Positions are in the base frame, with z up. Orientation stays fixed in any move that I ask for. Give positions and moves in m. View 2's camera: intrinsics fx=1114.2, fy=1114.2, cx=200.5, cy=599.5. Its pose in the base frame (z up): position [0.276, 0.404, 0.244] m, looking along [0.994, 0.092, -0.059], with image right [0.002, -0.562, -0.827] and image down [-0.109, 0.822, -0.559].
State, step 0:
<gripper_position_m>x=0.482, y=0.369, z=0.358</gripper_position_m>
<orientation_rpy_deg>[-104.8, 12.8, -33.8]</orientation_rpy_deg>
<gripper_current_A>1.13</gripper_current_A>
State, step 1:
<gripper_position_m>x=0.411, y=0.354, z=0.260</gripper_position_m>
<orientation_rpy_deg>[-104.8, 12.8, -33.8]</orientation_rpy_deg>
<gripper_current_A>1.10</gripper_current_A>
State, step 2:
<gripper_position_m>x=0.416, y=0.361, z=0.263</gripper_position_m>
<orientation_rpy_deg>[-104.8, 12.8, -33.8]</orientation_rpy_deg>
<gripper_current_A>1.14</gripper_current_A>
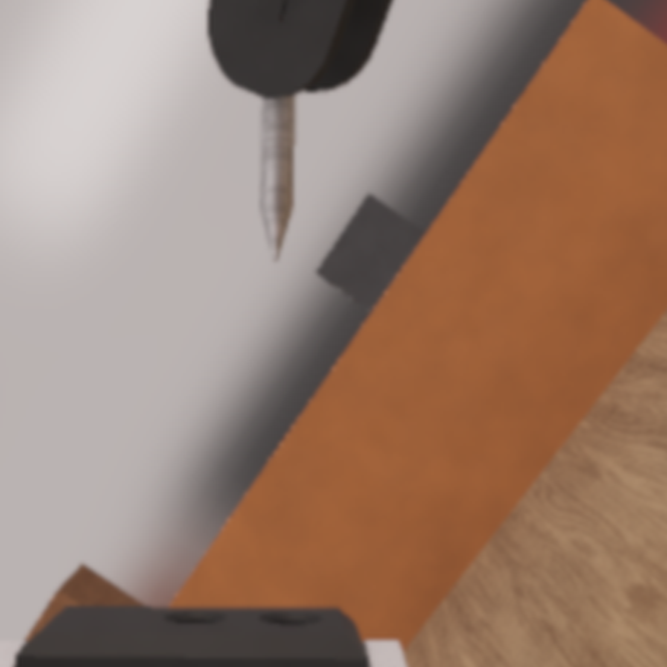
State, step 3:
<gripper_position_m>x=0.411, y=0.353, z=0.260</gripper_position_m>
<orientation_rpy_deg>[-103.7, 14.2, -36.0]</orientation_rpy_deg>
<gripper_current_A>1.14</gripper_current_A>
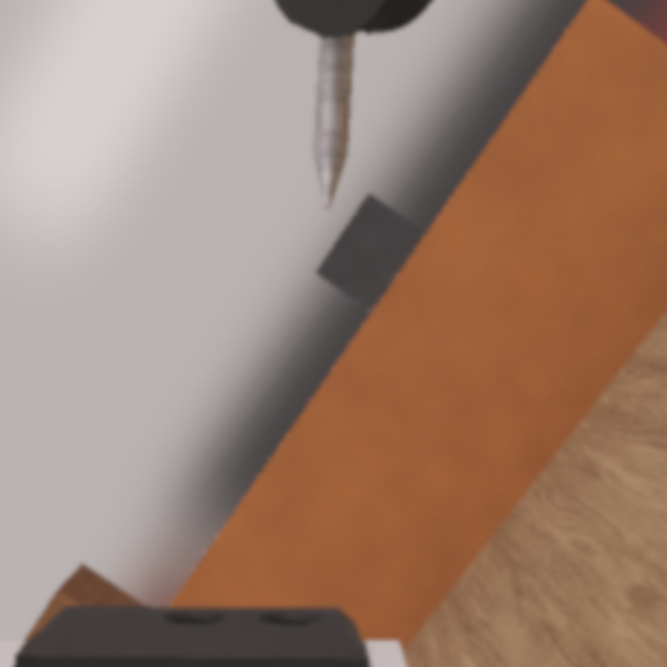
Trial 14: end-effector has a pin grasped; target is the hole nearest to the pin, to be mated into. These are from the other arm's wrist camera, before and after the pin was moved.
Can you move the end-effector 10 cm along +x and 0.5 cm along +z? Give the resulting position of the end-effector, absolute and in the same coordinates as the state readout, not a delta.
x=0.511, y=0.353, z=0.265

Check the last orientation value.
[-103.7, 14.2, -36.0]

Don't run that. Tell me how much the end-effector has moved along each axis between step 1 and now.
x=0.000, y=-0.001, z=0.000
